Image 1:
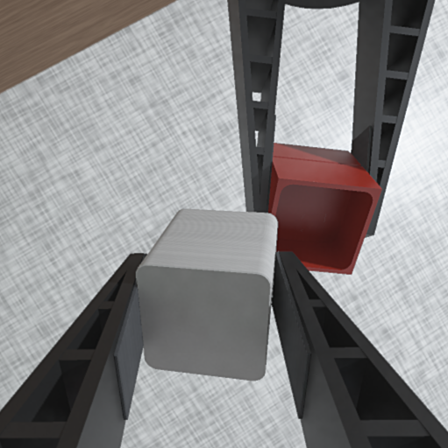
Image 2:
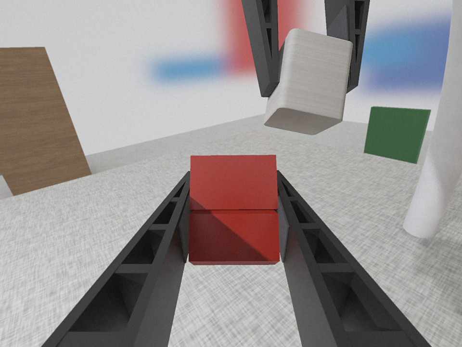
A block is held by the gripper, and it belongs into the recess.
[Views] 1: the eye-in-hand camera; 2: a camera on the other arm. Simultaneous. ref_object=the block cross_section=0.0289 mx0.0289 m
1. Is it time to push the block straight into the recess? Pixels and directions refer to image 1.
Not yet. Tilt the block's back end 8 degrees to the right and 8 degrees away from the viewer, pivoting on its leading end. Roll it 7 degrees clockwise, as seen from its back end. Shift the block 29.7 mm to the right and 10.1 mm away from the viewer. Then push it straight in.

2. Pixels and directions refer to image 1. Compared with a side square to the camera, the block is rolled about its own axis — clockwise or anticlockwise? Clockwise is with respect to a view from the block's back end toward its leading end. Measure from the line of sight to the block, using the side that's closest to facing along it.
Anticlockwise

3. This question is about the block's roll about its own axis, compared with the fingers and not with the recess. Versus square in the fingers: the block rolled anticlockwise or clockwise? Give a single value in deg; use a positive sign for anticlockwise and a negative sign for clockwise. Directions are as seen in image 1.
0

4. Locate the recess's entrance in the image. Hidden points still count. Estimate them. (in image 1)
(317, 229)

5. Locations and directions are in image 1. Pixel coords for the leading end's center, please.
(225, 256)

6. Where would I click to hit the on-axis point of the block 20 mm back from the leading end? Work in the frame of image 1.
(213, 292)

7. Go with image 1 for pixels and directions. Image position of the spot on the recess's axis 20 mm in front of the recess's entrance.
(331, 262)

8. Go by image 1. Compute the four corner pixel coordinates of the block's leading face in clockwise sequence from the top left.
(174, 207), (278, 213), (271, 302), (179, 294)

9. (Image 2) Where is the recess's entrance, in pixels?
(233, 163)

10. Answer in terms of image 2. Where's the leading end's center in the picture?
(298, 123)

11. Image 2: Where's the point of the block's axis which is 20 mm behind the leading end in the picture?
(304, 83)

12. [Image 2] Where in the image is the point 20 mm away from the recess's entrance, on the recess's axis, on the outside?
(233, 121)

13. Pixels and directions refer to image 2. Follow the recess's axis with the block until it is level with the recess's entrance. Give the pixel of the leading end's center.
(300, 163)

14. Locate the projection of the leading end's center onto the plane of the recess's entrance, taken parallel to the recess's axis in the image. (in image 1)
(223, 226)
